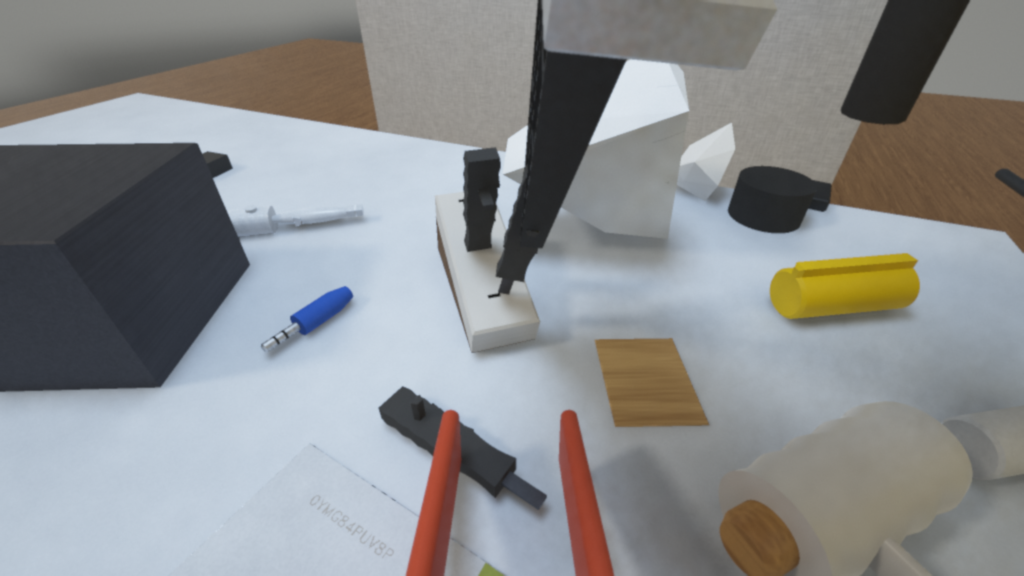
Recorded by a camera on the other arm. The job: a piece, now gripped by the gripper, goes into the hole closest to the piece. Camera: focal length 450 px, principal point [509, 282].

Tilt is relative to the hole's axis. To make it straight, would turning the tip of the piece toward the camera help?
No
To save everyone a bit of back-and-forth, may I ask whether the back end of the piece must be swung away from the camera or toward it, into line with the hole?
Toward
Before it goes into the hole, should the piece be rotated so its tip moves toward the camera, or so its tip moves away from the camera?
It should be rotated so its tip moves away from the camera.
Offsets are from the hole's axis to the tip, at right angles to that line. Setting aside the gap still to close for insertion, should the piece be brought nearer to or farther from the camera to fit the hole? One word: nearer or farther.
nearer
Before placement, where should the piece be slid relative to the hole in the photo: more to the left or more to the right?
It should be slid more to the left.
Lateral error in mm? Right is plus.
3.1 mm
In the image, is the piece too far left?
No
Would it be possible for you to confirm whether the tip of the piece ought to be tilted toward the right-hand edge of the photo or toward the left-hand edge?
It ought to be tilted toward the right-hand edge.
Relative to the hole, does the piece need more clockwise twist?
No.
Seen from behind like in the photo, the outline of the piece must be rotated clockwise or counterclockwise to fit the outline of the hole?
counterclockwise
